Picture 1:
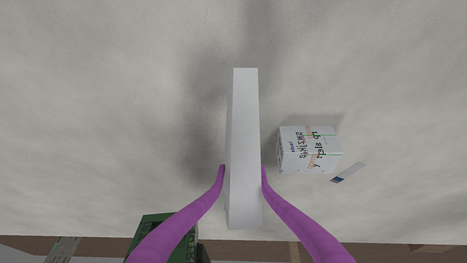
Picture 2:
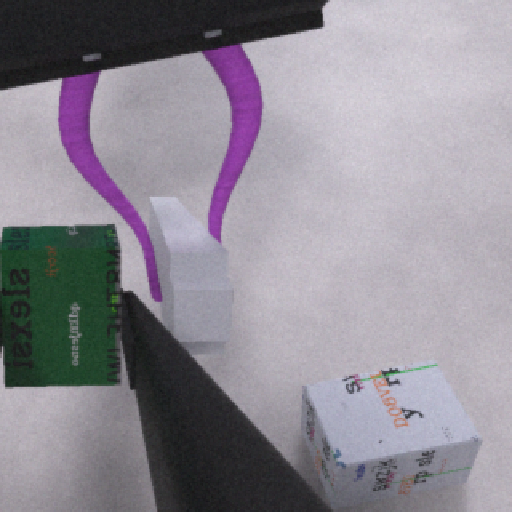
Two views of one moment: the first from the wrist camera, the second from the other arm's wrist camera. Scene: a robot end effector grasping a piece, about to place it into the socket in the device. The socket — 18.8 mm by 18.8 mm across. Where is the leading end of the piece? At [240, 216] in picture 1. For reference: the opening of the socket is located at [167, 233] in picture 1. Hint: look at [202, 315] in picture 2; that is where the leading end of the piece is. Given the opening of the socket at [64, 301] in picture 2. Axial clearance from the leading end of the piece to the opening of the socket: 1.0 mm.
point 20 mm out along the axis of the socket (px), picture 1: [162, 200]
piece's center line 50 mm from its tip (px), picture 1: [241, 130]
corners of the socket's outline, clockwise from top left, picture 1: [152, 221], [188, 218], [184, 247], [142, 252]
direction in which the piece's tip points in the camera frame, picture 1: [0.00, 0.95, 0.32]
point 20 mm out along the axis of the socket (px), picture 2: [63, 271]
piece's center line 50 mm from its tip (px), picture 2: [173, 246]
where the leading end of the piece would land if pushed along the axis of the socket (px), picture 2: [203, 317]
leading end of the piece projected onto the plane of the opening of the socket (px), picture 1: [240, 218]

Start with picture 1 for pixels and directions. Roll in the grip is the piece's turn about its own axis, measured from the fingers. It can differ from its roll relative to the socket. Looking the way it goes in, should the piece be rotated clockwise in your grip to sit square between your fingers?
Yes

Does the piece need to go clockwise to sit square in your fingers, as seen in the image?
Yes

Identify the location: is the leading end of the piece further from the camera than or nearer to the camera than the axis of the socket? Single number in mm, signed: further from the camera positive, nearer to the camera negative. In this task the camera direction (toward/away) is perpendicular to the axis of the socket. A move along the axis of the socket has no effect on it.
3.9

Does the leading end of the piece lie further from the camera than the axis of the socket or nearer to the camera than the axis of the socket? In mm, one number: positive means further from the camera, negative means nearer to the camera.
3.9

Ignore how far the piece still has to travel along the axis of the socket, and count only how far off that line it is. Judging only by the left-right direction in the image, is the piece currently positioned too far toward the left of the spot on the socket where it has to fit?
No

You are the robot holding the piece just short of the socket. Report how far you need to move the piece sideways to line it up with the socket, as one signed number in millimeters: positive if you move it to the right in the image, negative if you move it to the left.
-38.1 mm

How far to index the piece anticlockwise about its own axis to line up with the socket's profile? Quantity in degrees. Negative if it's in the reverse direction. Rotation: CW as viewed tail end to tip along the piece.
0

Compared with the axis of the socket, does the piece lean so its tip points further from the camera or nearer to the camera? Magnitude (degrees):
0°

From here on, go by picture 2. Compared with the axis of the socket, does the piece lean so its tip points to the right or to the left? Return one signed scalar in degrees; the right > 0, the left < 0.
0
